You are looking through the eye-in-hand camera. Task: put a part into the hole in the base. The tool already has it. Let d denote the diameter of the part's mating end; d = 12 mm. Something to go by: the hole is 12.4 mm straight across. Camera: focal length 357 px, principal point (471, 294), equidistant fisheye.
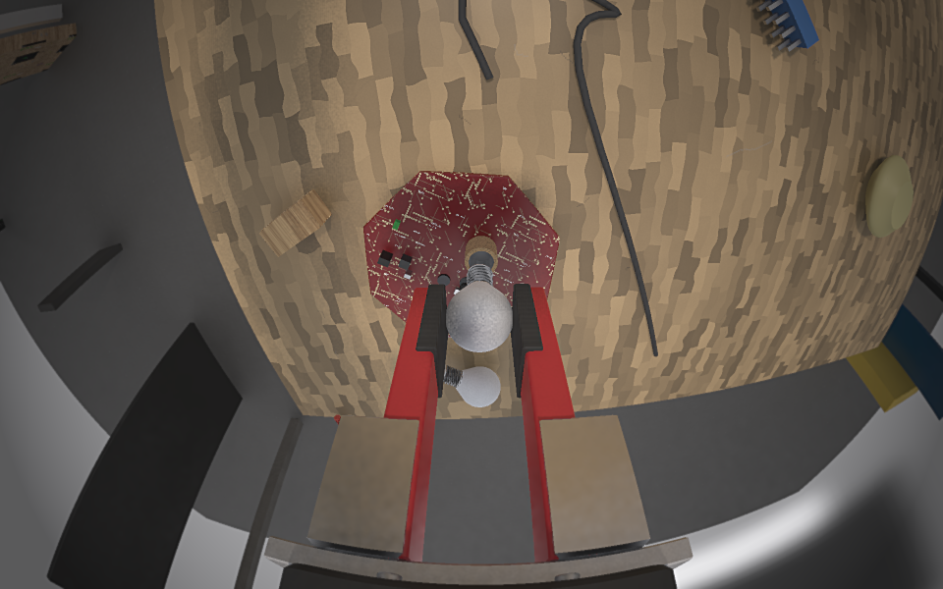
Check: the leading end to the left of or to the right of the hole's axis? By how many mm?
0.7 mm left

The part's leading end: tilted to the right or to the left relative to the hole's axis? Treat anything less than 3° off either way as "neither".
neither

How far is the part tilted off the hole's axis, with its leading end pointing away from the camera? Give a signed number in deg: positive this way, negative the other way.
-9

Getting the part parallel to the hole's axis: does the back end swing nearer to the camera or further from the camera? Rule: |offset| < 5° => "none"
nearer

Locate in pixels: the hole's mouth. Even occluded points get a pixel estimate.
(481, 262)

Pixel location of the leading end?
(479, 273)

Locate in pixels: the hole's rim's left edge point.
(468, 262)

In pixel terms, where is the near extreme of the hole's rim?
(481, 251)

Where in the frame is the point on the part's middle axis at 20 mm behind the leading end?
(479, 304)

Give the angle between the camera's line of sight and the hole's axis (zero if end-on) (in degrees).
30

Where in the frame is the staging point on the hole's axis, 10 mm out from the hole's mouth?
(481, 273)

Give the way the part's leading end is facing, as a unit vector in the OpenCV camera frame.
[0.02, -0.70, 0.71]

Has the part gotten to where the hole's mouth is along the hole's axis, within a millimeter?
no

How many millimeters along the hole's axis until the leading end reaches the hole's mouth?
11.2 mm

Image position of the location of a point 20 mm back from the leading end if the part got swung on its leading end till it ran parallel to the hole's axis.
(480, 298)

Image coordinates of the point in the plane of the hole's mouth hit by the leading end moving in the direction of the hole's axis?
(479, 261)
